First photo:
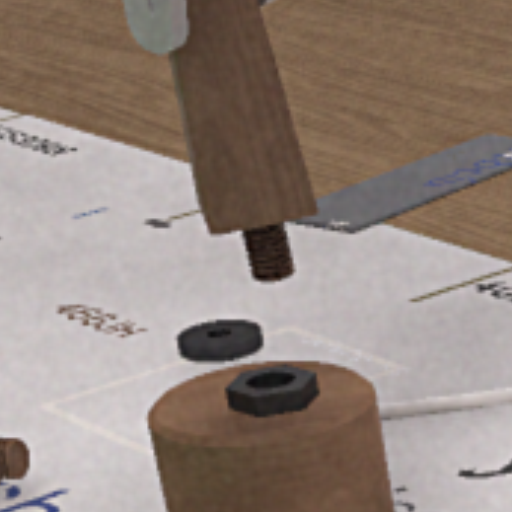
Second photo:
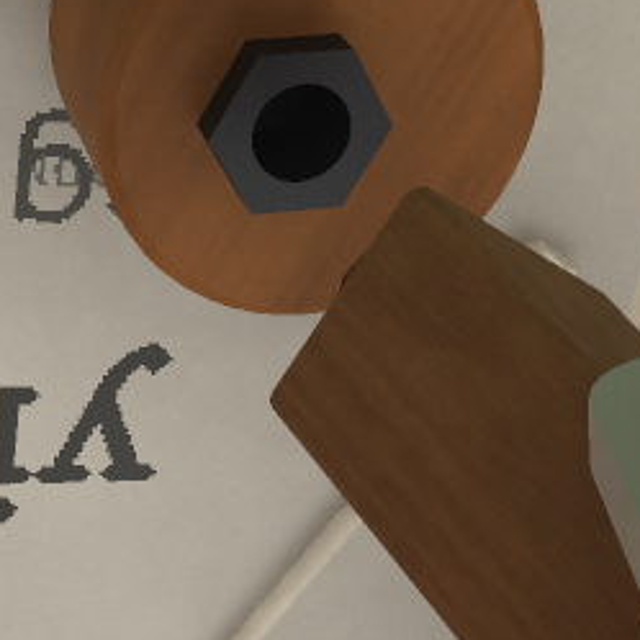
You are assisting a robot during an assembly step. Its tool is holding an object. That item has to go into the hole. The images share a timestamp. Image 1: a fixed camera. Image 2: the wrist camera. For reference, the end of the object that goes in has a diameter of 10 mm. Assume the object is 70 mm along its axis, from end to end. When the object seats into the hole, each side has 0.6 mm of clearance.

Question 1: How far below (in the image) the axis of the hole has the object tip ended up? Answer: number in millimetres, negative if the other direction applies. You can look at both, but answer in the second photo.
+7.9
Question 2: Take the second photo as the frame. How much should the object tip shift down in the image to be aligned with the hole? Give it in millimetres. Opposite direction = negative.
-7.9
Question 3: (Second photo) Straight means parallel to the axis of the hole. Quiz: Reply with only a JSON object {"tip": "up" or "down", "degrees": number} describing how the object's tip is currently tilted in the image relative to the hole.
{"tip": "down", "degrees": 6}
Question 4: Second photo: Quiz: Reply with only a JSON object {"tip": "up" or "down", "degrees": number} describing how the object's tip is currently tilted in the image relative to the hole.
{"tip": "down", "degrees": 6}
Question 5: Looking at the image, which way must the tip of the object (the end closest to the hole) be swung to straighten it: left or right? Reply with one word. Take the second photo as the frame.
left
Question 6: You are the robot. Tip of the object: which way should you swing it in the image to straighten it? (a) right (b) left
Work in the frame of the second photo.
b
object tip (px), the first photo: [274, 274]
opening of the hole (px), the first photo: [270, 380]
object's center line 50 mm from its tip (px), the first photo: [218, 47]
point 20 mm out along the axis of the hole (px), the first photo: [254, 293]
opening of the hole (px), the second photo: [301, 133]
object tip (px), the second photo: [385, 289]
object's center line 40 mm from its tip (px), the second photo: [554, 482]
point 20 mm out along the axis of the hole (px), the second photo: [363, 211]
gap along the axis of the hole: 21.7 mm
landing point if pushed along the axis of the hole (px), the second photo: [317, 200]
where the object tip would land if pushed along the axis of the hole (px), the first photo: [290, 367]
